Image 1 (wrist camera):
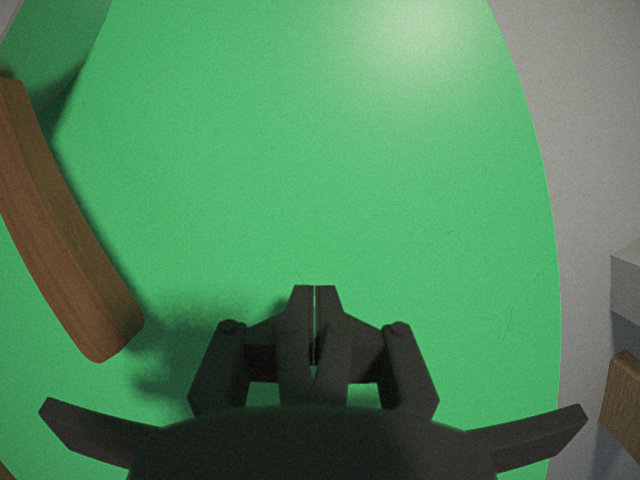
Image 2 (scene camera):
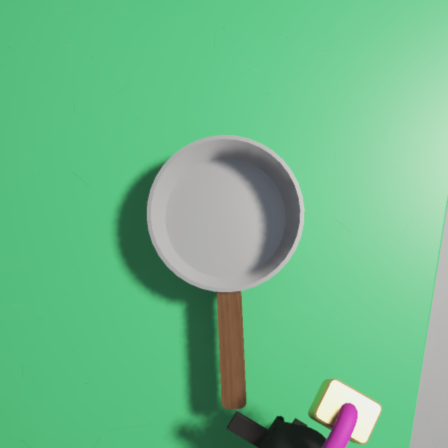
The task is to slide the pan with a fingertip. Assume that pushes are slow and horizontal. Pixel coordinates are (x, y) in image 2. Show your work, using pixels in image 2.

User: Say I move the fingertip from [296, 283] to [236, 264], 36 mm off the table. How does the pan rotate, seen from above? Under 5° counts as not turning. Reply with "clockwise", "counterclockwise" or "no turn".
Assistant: Center of mass: [225, 223]
Looking along the push, its line passes 34 mm left of the center of mass.
Pushing on the left turns it clockwise.
Answer: clockwise
